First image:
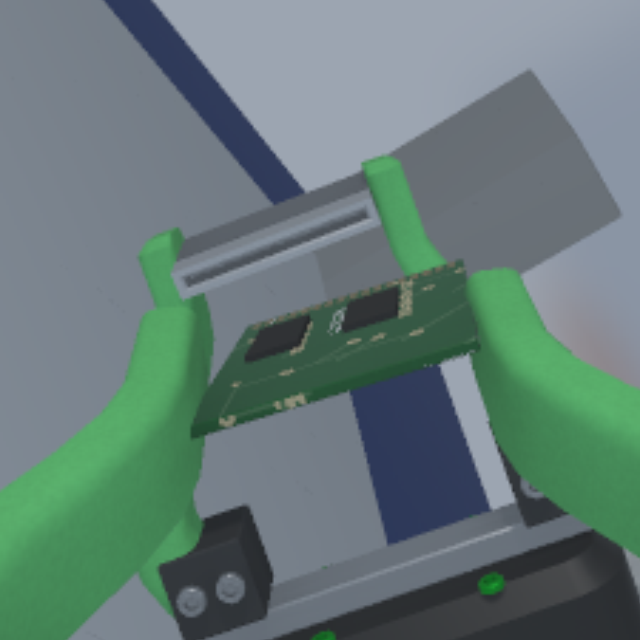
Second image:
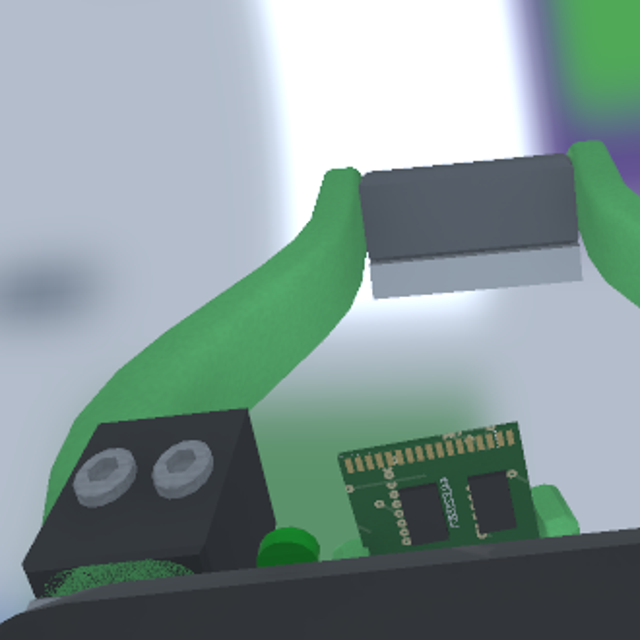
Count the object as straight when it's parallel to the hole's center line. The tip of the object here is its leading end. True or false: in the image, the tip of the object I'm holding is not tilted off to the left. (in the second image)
False
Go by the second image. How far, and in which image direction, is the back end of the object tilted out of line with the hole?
5° to the right
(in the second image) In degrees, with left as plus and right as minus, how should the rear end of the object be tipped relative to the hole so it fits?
+5°
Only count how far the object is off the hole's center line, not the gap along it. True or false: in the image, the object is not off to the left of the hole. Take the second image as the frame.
False
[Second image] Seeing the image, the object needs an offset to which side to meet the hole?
The right
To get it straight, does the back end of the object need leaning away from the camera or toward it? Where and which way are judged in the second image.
Toward the camera
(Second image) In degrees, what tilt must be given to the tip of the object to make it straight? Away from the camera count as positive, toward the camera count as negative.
+8°
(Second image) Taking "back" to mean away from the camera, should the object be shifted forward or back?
back
